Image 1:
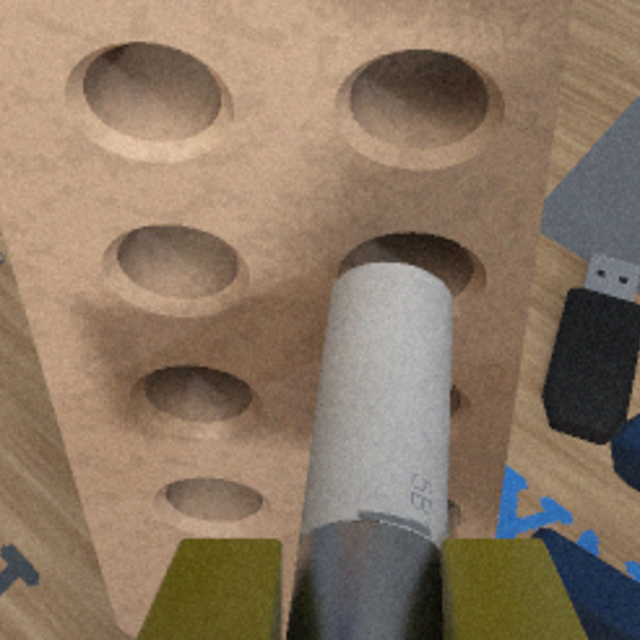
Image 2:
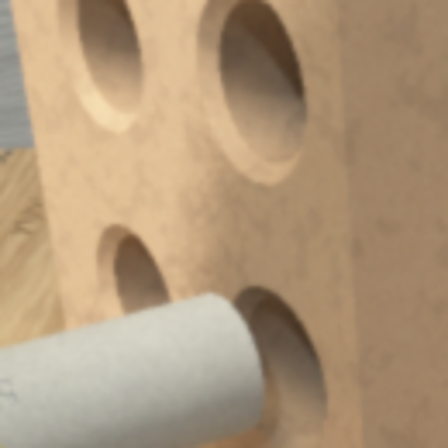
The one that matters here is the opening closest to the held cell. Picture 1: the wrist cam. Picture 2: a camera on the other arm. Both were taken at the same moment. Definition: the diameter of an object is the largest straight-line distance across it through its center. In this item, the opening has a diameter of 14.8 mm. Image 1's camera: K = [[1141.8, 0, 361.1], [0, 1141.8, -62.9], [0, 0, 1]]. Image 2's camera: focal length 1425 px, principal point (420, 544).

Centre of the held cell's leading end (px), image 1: (391, 298)
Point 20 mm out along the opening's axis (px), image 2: (100, 431)
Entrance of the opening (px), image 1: (411, 280)
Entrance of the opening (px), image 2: (275, 372)
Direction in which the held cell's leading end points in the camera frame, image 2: [0.80, -0.32, 0.50]
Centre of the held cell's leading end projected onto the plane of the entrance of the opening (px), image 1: (392, 271)
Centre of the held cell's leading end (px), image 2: (230, 362)
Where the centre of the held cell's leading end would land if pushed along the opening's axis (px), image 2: (260, 352)

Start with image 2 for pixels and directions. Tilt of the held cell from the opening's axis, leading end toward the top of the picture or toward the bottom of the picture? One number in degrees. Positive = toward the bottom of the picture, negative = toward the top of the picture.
1.4
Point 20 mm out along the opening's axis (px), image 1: (411, 438)

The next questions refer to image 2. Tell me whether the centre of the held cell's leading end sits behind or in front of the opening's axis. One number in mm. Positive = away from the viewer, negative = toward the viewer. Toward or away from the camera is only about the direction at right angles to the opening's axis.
1.5

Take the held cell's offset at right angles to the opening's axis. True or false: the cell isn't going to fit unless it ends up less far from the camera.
True
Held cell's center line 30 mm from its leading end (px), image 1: (370, 564)
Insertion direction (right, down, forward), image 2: [0.77, -0.34, 0.54]

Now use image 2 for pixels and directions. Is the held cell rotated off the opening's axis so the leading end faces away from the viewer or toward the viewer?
Toward

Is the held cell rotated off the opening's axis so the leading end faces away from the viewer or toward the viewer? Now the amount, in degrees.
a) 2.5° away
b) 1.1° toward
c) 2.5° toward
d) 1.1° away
c

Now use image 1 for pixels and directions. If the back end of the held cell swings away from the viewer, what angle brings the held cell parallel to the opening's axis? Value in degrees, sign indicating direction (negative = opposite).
0.2
